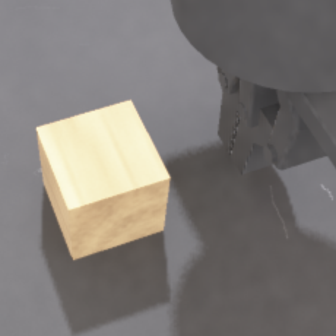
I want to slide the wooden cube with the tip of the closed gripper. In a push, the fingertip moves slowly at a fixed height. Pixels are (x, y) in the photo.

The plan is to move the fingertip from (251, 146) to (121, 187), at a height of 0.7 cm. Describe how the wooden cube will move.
It slides along with almost no turn.
